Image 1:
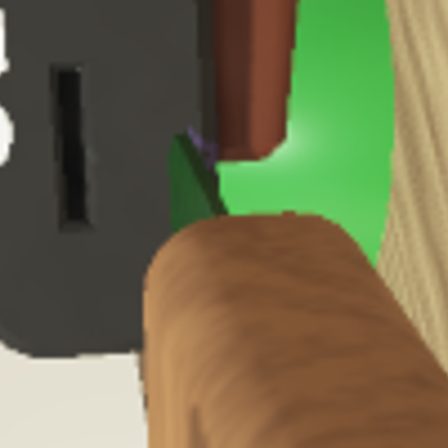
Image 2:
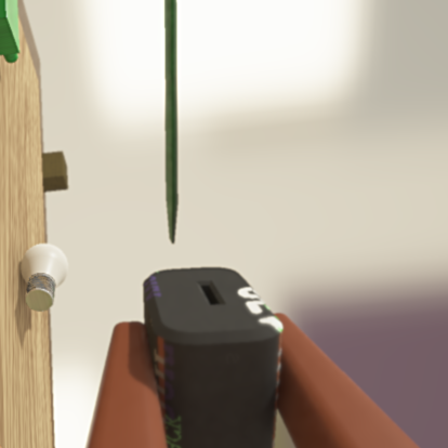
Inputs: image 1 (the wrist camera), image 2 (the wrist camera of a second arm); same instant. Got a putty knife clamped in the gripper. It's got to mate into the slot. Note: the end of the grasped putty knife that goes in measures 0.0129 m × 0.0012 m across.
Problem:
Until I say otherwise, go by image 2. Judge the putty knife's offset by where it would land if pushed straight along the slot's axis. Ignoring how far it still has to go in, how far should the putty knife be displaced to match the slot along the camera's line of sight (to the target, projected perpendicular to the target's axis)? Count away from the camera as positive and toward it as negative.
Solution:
-0.7 mm
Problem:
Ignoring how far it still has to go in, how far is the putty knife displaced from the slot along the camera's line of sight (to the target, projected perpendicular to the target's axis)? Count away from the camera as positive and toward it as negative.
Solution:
+0.7 mm
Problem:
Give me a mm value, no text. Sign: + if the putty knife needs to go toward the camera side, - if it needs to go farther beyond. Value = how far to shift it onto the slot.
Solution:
0.7
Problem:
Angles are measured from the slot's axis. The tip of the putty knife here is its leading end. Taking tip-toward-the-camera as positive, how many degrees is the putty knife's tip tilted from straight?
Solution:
2 degrees
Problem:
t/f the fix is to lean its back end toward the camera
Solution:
true
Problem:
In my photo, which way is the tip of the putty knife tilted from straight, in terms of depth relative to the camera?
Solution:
Toward the camera
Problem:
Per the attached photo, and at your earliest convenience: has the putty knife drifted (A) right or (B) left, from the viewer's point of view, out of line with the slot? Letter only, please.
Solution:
B
